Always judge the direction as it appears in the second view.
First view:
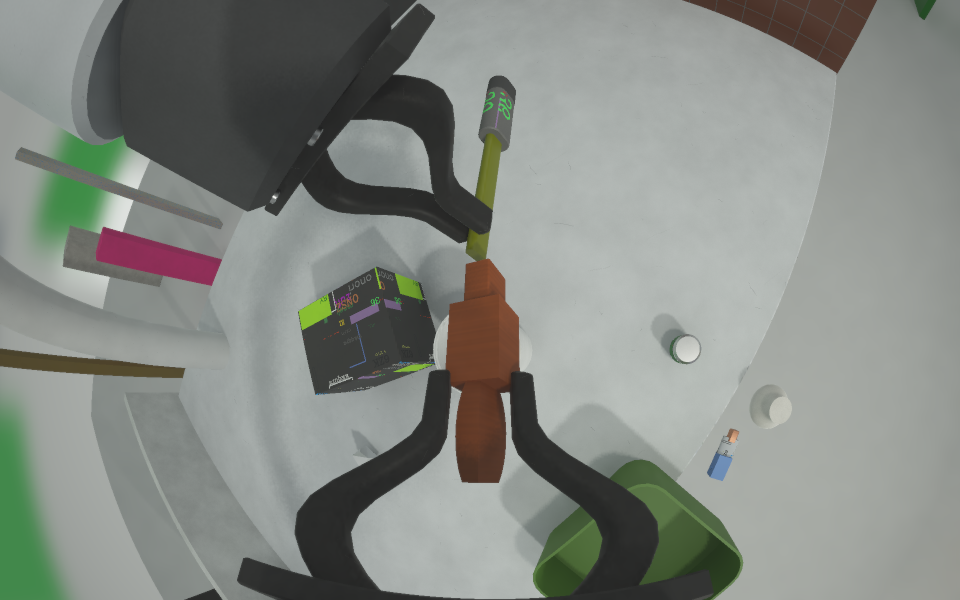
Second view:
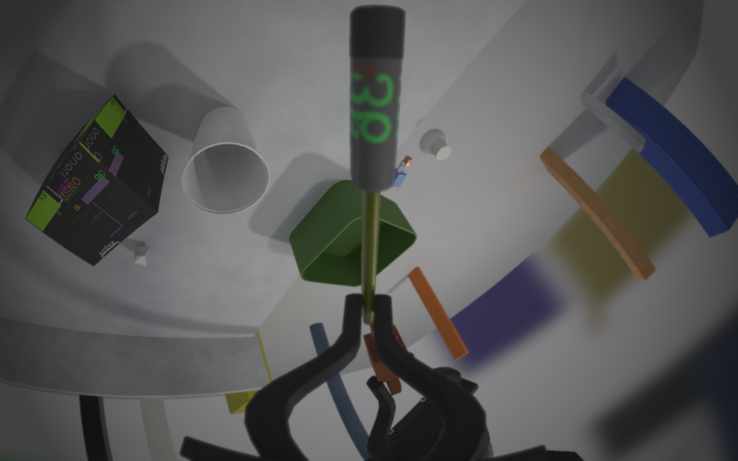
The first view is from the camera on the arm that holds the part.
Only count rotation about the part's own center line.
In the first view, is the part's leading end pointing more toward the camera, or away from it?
Away
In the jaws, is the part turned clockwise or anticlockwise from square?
Clockwise
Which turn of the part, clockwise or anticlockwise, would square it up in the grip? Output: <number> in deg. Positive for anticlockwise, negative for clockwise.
25
